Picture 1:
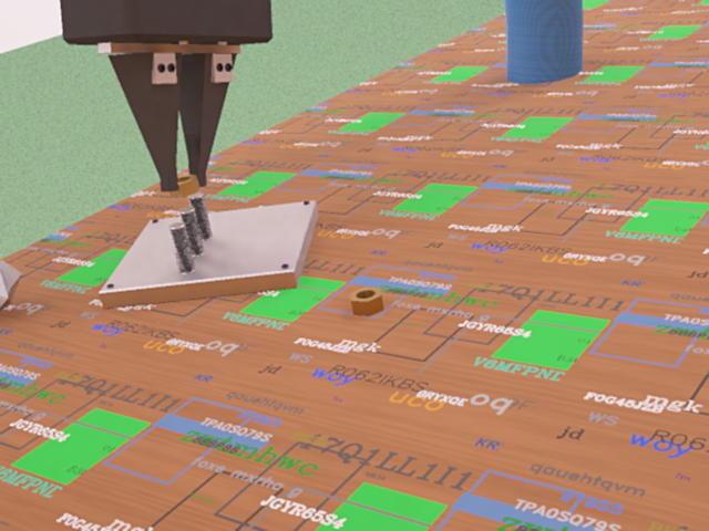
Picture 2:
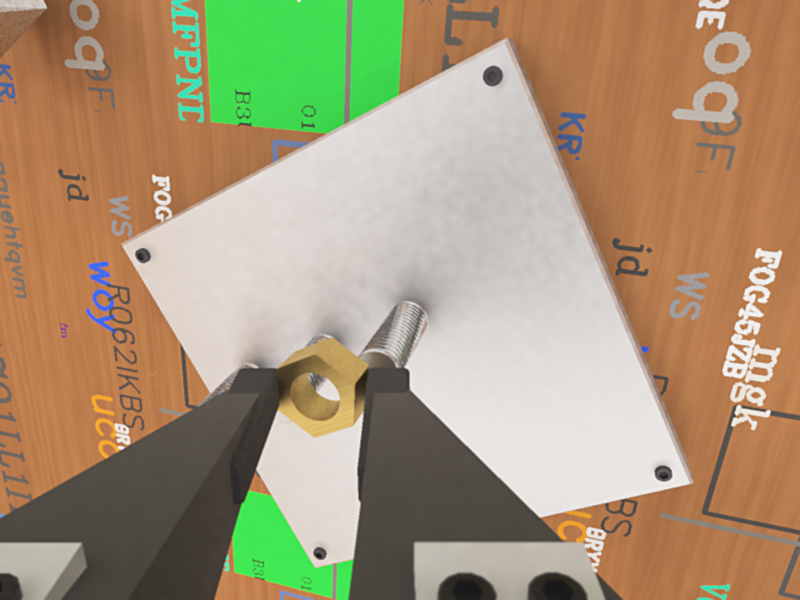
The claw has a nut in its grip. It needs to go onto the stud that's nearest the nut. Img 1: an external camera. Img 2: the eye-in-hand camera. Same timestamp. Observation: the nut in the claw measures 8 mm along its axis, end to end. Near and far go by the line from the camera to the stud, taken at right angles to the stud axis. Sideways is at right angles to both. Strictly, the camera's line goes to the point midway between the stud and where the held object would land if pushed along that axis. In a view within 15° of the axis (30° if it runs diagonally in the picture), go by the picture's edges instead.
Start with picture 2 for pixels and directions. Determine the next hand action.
Tilt the nut's back end 2° right, pivoting on its leading end. Shift the nut 6.8 mm right and 4.5 mm toward the camera. Then slide it straight on.
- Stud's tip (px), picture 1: [195, 195]
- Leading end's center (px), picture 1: [185, 192]
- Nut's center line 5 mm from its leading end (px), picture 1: [183, 184]
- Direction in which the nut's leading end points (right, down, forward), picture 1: [0.18, 0.90, 0.40]
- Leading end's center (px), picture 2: [331, 377]
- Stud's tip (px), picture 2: [376, 371]
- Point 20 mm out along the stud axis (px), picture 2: [344, 421]
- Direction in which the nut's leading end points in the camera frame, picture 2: [0.28, -0.33, 0.90]
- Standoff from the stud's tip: 4.8 mm
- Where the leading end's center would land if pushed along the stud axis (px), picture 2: [339, 367]
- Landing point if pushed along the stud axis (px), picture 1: [187, 200]
